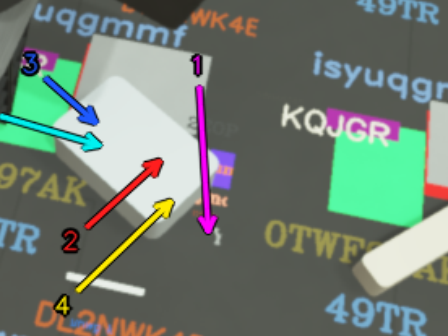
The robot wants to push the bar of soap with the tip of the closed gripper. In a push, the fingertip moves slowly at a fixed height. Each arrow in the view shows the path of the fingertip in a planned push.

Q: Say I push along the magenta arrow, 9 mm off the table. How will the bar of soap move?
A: It slides, and turns clockwise by about 25° (seen from above).
